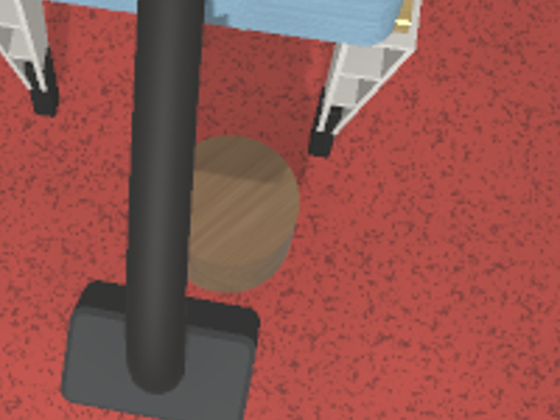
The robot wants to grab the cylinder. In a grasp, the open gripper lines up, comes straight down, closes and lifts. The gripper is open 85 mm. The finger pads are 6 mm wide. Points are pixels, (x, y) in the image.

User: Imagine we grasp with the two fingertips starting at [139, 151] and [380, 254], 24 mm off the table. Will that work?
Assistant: Yes
